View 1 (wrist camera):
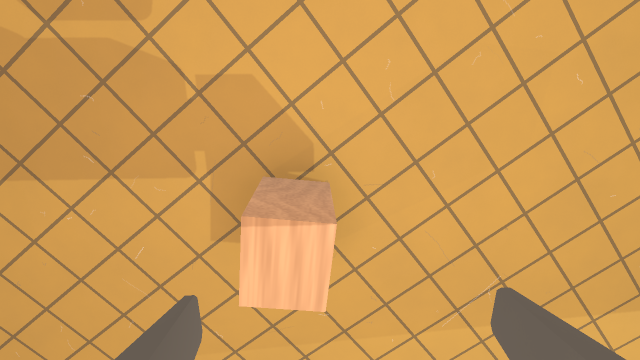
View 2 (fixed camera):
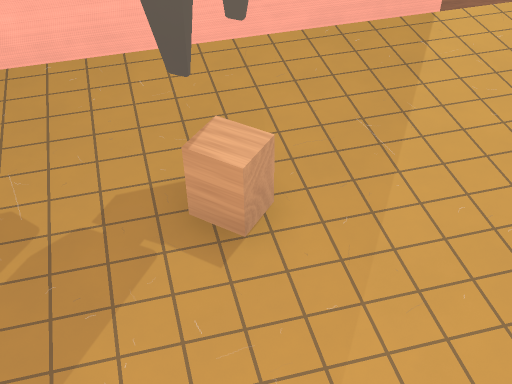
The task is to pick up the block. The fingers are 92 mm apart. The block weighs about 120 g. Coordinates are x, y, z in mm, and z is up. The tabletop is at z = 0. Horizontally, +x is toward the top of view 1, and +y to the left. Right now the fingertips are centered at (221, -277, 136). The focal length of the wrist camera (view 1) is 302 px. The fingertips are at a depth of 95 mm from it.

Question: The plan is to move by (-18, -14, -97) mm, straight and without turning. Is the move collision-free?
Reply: No.

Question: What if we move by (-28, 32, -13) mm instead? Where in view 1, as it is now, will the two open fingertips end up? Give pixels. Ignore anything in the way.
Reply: (135, 353) and (380, 346)

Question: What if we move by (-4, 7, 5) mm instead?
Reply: (172, 338) and (479, 329)

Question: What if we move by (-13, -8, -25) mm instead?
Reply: (246, 296) and (473, 290)
